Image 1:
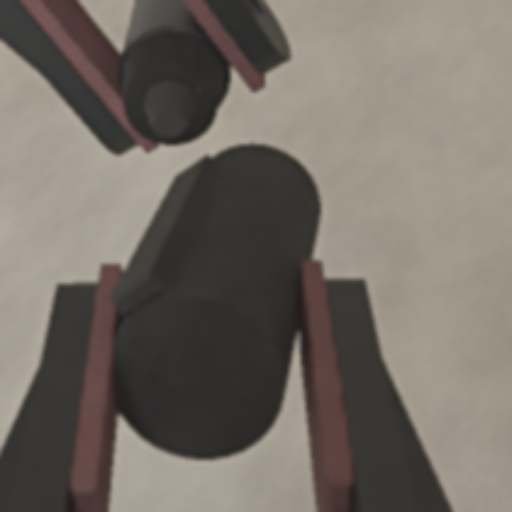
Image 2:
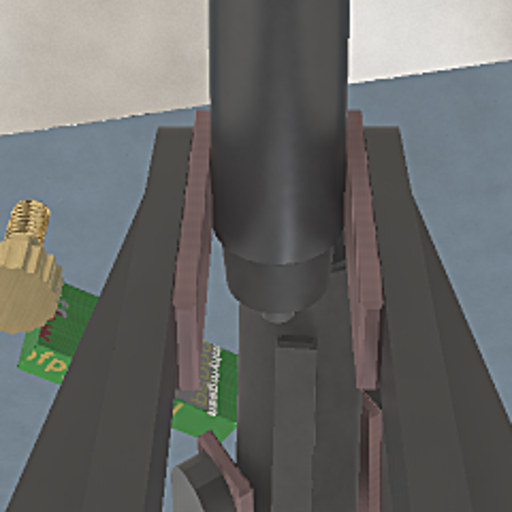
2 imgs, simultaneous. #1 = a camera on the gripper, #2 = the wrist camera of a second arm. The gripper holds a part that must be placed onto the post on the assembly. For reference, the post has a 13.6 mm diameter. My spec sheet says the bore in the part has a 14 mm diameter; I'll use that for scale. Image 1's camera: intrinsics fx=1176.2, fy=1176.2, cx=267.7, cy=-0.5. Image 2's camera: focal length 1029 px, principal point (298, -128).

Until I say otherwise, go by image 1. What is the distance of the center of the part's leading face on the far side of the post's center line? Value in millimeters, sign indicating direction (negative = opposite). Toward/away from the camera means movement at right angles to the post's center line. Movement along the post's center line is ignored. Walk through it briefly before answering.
Image 1: leading end at (255, 205), post at (168, 123)
Image 2: leading end at (304, 242), post at (278, 310)
Let g be the gap along the axis, d the offset away from image 1's camera, and s the offset to the right in image 1
s ≈ 11.6 mm
In image 1 it looks 8.8 mm out along the axis: 0.49 g + 0.87 d - 0.07 s = 8.8
In image 2 it looks -8.4 mm out along the axis: 0.75 g - 0.54 d - 0.39 s = -8.4
Solving: g = 2.0 mm, d = 9.9 mm
So: 9.9

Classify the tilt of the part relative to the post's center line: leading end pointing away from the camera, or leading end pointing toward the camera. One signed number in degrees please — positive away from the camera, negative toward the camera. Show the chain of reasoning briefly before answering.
If it were straight, the part would be seen about 33° from end-on
It's seen about 24° from end-on
Its back end leans 33 - 24 = 9° toward the camera, so its leading end points away from the camera
So: 9

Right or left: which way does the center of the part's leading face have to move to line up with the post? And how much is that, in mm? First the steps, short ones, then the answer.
Leading end at (255, 205), post at (168, 123)
Gap along the axis ≈ 1.9 mm
Pushed straight on, it lands at (255, 197)
Its miss has a component of 91.7 px right
Scale that way ≈ 7.92 px/mm
Offset = 91.7 / 7.92 = 11.6 mm
So: left, 11.6 mm

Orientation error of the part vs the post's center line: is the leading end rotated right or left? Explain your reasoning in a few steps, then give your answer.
Leading end at (255, 205)
30 mm back along its center line: (215, 321)
If it were straight, that would be at (255, 366)
The difference has a component of 43.1 px left
At about 9.73 px/mm, that's 43.1 / 9.73 = 4.4 mm
Its back end leans asin(4.4 / 30) = 8° that way, so its leading end points right
So: right

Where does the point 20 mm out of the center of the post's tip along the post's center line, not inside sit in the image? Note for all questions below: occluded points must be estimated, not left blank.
(155, 214)

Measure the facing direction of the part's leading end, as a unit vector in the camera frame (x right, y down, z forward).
[0.13, -0.23, 0.97]

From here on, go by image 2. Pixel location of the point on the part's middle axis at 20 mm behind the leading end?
(299, 382)

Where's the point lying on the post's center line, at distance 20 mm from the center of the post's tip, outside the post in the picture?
(277, 439)

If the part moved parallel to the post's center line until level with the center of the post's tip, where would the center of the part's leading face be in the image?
(304, 229)

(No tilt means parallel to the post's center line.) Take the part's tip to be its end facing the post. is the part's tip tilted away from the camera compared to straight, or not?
yes

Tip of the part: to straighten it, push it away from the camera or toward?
Toward
